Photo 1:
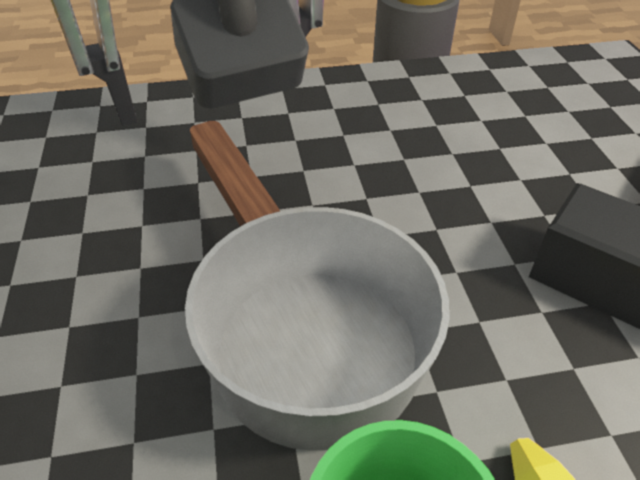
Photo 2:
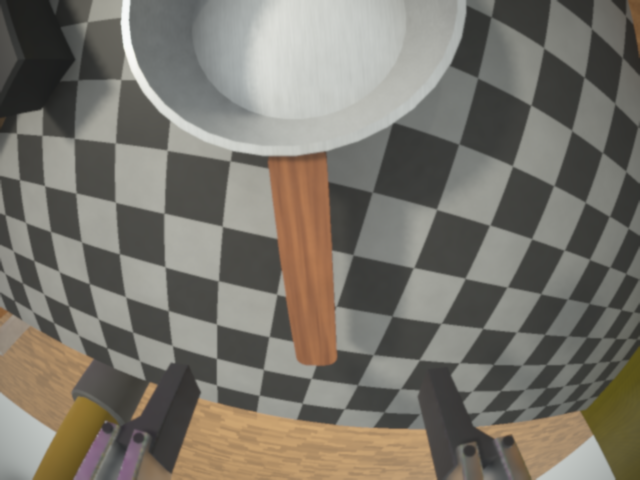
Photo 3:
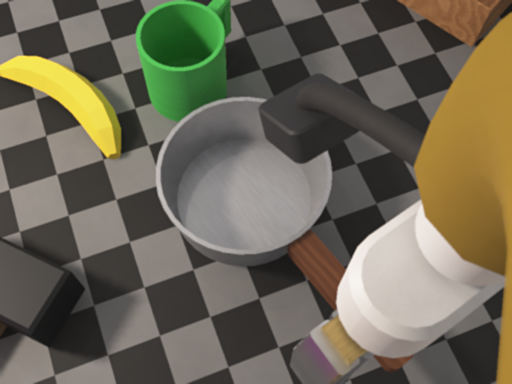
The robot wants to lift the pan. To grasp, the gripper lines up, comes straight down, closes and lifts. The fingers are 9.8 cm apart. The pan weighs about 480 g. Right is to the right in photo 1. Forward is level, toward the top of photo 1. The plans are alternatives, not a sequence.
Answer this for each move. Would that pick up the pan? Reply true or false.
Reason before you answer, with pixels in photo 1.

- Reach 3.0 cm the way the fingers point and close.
Open fingertips: (144, 153) and (284, 118)
Their height above the table: 5.2 cm
Way in: clear.
Between the pads: nothing. They close 0.5 cm short of it.
Answer: false

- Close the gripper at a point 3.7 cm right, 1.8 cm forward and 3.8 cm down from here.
Open fingertips: (207, 147) and (336, 114)
Their height above the table: 4.4 cm
Way in: a finger hits the pan at (194, 137).
Answer: false
